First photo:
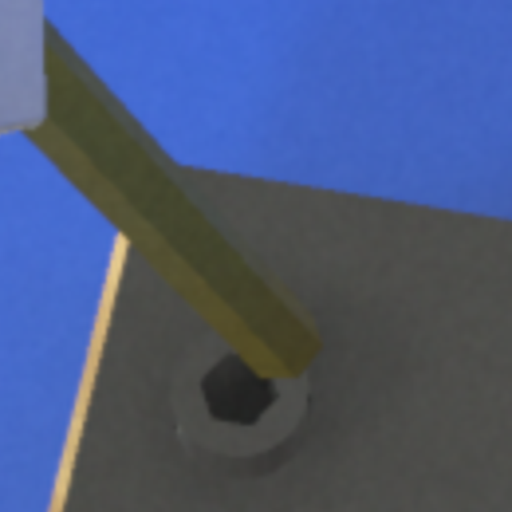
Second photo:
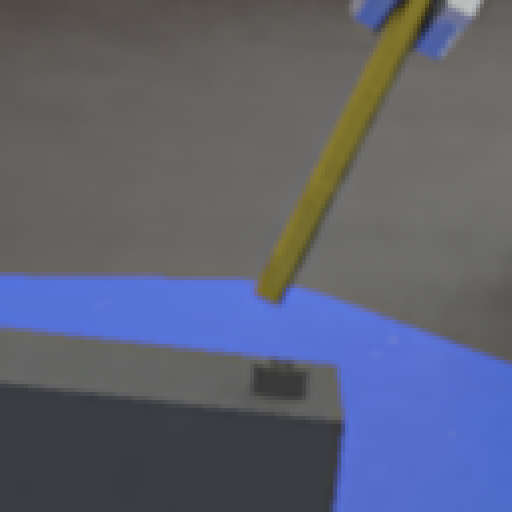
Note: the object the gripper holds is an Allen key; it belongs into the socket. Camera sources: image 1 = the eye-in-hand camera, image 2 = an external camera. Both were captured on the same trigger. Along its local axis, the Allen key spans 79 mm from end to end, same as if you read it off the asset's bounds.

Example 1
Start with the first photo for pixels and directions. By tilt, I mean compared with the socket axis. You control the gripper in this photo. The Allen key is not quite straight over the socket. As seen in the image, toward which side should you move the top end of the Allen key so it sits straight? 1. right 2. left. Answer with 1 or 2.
1

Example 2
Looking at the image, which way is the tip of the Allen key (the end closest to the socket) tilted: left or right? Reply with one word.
right

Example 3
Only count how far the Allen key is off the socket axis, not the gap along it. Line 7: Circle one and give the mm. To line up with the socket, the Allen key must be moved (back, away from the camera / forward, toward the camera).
Back, away from the camera, 1.2 mm

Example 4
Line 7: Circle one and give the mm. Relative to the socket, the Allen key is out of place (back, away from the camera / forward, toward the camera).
Forward, toward the camera, 1.2 mm

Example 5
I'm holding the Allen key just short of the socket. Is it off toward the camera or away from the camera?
It's off toward the camera.

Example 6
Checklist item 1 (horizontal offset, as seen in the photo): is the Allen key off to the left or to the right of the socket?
Right

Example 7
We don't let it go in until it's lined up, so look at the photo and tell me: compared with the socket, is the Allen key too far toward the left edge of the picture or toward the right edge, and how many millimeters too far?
Toward the right edge, 3.3 mm

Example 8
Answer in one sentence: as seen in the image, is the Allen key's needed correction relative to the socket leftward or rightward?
Its needed correction is leftward.

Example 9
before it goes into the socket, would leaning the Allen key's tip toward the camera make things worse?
yes

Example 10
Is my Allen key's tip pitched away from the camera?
No.

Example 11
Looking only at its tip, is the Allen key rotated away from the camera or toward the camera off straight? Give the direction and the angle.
Toward the camera, 7.5°
